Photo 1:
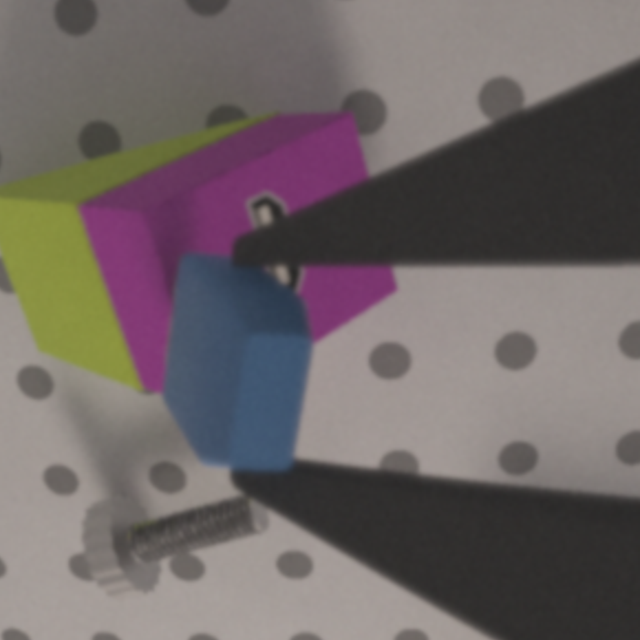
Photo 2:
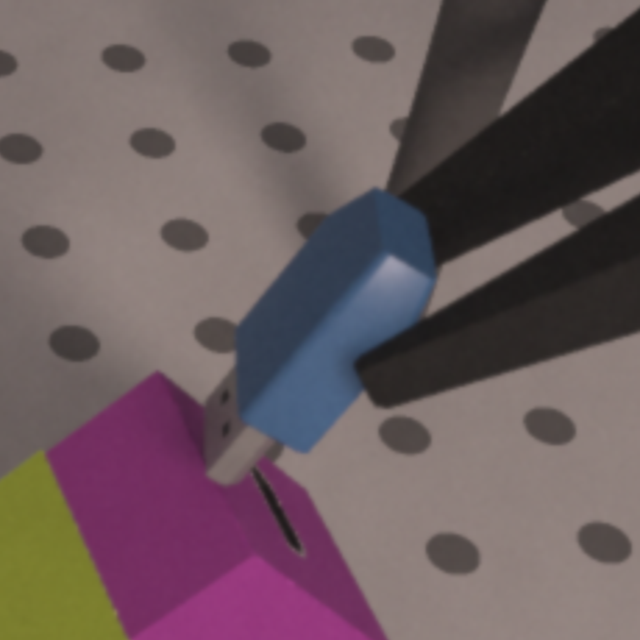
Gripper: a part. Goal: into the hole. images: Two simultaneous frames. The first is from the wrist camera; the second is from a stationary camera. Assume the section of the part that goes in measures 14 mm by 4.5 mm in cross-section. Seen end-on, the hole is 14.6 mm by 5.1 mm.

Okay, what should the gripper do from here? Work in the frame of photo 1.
Swing the part's tail end 11° toward the top of the picture and 18° to the far side, pivoting on its tip. Twist it 26° counterclockwise, as seen from its tail end. Shift the part 0.0101 m toward the top of the picture and 0.0139 m to the far side. Then guide it straight in.
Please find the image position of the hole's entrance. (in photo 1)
x=278, y=246
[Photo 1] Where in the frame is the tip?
x=189, y=310
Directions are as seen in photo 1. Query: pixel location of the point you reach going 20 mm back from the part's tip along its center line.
x=233, y=361
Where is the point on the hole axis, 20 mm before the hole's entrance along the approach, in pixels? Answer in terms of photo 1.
x=383, y=259
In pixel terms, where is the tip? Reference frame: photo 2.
x=220, y=448
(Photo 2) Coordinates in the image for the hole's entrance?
x=274, y=506
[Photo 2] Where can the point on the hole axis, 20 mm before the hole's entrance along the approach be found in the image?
x=417, y=407
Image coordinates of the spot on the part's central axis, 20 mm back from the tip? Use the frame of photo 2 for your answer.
x=330, y=319
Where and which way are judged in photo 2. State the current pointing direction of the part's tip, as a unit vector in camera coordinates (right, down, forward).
[-0.48, 0.65, 0.59]
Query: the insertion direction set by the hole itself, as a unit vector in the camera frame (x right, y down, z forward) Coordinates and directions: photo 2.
[-0.75, 0.56, 0.36]
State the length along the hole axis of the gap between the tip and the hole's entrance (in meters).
0.0018
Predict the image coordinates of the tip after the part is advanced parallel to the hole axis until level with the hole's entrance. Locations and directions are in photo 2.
x=207, y=457
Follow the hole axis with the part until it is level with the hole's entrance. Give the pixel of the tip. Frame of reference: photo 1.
x=180, y=308
